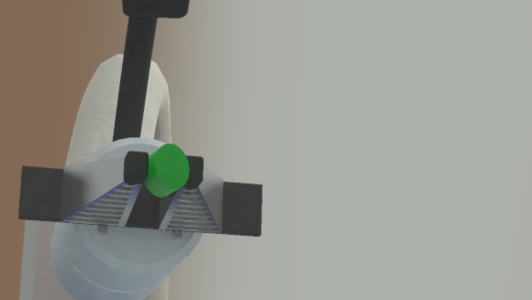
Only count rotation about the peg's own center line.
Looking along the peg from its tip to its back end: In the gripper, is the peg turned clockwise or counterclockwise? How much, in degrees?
counterclockwise, 17 degrees
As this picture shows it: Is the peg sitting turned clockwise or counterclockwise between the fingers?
counterclockwise
